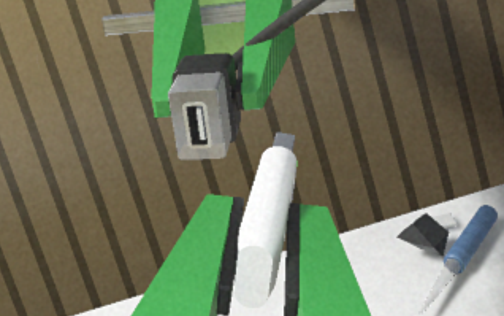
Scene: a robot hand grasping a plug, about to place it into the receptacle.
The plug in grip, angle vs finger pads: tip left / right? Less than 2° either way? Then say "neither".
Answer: Right
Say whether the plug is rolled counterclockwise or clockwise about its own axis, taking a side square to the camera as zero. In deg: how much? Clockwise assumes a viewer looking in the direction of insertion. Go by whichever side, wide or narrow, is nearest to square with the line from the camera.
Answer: Counterclockwise, 5°
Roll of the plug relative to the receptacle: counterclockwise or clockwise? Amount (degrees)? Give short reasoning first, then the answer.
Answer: Across its tip, its midline runs from (273, 153) to (292, 156)
Matched to the receptacle, that would run from (273, 155) to (292, 155)
So it's rolled about 12° clockwise
Answer: Clockwise, 12°
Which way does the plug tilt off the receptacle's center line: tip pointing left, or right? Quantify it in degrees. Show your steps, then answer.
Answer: Tip at (283, 155)
30 mm back along its center line: (265, 225)
If it were straight, that would be at (275, 224)
The difference has a component of 8.7 px left
At about 5.01 px/mm, that's 8.7 / 5.01 = 1.7 mm
Its tail end leans asin(1.7 / 30) = 3° that way, so its tip points right
Answer: Right, 3°
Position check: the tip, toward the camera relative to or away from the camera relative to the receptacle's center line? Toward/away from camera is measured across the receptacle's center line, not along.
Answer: Toward
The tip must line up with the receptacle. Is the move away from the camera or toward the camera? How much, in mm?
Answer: Away, 11.0 mm
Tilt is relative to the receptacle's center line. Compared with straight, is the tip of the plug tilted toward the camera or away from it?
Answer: The tip is tilted 2° toward the camera.
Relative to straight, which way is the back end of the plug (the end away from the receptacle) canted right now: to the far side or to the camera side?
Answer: Far side
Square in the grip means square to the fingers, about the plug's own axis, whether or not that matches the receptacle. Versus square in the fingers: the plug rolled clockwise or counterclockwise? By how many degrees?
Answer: Clockwise, 2°
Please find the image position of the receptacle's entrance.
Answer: (197, 125)
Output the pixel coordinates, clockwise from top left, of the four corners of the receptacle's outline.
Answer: (185, 106), (202, 105), (208, 144), (191, 145)
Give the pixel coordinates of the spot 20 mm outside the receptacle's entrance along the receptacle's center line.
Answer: (183, 158)
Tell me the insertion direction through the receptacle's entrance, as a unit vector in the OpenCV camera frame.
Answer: [0.16, -0.36, 0.92]
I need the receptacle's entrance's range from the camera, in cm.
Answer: 19.3 cm
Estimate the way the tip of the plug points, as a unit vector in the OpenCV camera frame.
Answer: [0.22, -0.37, 0.90]
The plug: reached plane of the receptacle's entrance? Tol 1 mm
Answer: No
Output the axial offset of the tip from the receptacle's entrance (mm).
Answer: 25.2 mm
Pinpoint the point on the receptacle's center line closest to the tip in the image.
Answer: (180, 168)
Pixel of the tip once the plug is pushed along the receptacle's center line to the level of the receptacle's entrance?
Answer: (287, 113)
